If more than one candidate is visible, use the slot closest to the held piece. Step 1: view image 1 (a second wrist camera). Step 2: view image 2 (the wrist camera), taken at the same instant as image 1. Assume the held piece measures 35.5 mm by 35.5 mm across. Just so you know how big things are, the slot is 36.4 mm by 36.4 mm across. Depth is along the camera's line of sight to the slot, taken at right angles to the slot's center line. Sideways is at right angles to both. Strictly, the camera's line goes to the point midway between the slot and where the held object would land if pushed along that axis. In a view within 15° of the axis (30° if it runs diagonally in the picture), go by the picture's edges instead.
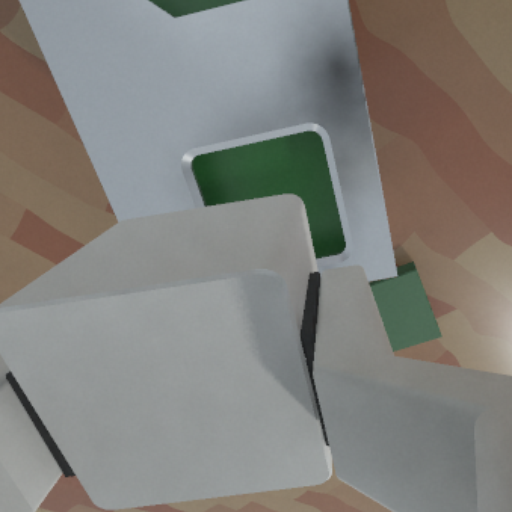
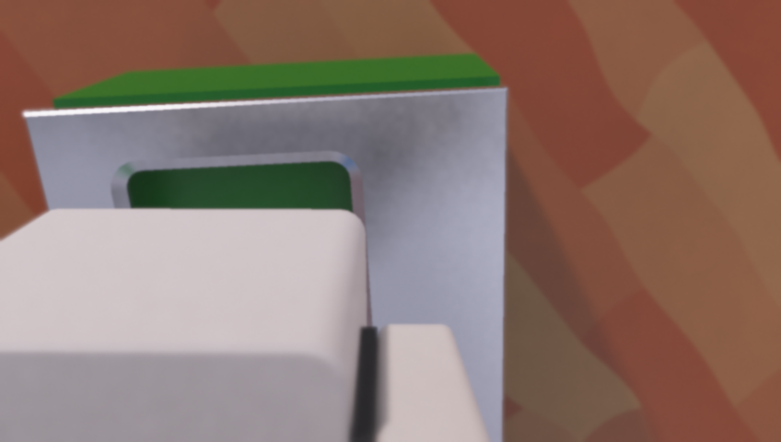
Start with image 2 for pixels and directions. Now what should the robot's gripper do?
Twist the held piece 2.9° anticlockwise, as seen from its tail end. Shift the held piece 0.6 mm to the left and 6.4 mm away from the viewer. Then slide it straight in.
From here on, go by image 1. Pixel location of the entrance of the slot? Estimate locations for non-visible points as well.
(270, 208)
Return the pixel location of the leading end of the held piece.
(231, 289)
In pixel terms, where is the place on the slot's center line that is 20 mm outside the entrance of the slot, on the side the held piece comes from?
(255, 235)
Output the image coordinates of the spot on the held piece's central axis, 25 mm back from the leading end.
(186, 385)
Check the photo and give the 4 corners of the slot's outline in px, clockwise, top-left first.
(185, 158), (319, 128), (348, 254), (228, 278)
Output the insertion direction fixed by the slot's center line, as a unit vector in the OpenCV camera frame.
[0.00, -0.35, 0.94]
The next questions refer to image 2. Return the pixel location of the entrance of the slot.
(248, 272)
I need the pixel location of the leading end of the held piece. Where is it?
(215, 352)
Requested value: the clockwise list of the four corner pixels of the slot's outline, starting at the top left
(119, 173), (348, 162), (363, 360), (160, 369)
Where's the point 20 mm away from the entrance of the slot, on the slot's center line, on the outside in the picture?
(219, 333)
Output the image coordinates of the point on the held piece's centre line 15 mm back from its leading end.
(173, 435)
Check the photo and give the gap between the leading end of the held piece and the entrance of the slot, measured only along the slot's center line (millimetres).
33.7 mm
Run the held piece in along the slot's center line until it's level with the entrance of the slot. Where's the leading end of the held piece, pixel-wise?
(266, 242)
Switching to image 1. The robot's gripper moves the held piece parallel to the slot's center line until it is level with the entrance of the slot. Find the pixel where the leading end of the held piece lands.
(263, 229)
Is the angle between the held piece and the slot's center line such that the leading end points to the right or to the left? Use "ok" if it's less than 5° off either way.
ok
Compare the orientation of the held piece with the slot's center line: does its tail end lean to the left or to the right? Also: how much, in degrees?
Right, 1.3°
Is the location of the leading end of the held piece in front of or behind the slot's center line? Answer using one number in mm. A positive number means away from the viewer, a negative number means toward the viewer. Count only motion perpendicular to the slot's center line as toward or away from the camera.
6.4
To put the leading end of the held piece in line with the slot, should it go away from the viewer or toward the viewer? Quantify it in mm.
Toward, 6.4 mm
